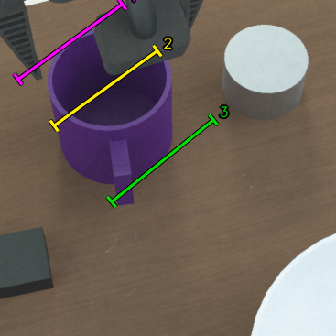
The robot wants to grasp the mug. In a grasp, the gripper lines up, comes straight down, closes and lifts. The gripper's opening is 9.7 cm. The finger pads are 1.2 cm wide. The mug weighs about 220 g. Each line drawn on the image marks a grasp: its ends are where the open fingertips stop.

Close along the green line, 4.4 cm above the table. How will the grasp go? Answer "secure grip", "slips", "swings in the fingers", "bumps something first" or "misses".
secure grip
